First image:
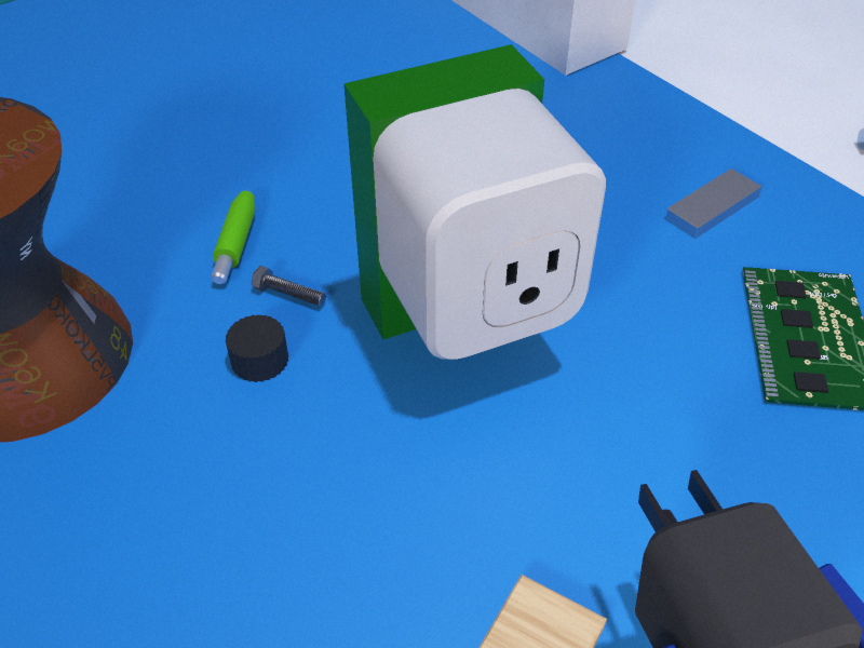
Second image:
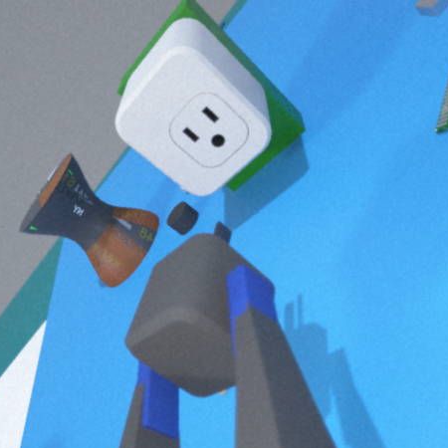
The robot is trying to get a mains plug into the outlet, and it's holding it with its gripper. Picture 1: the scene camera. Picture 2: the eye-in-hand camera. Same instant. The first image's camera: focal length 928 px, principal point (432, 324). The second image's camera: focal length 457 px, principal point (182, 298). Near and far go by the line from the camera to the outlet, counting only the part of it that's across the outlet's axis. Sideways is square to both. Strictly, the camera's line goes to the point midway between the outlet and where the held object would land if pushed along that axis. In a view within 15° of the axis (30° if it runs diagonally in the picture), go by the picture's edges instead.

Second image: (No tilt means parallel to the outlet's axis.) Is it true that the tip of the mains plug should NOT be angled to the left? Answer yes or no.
no
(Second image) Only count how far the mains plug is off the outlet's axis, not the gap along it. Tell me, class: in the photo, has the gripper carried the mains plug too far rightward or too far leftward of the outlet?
It has carried it too far rightward.
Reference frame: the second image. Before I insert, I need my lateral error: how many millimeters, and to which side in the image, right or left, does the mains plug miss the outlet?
6 mm, right
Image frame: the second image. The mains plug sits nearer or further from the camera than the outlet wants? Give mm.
Further, 7 mm.
